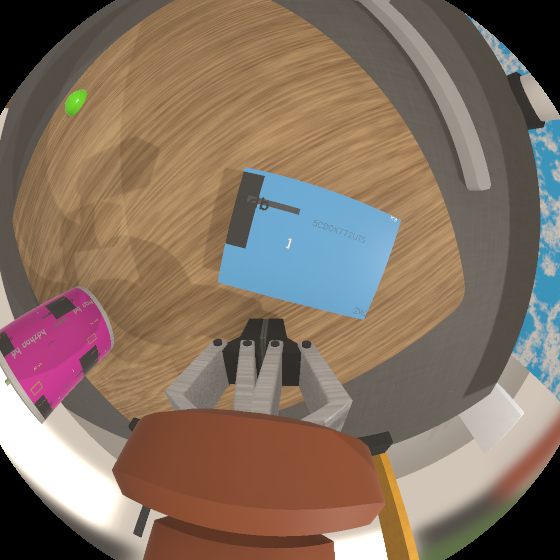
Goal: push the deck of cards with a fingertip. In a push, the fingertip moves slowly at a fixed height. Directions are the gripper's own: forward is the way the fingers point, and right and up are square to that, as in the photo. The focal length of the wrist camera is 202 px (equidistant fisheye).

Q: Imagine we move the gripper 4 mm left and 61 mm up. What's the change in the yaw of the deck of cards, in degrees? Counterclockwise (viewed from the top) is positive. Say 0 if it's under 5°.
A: -39

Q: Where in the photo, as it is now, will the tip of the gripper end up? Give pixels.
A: [256, 236]

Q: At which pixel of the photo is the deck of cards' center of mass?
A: [310, 246]

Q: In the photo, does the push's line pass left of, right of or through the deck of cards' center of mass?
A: Left of it
